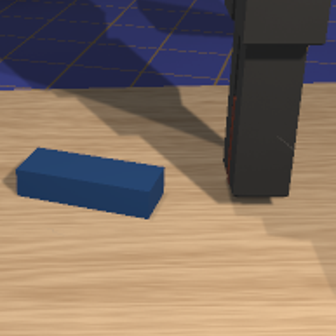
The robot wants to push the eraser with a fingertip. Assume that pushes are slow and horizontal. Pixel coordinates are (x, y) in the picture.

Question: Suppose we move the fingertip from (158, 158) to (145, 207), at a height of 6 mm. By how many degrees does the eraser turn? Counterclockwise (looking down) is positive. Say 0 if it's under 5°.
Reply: -53
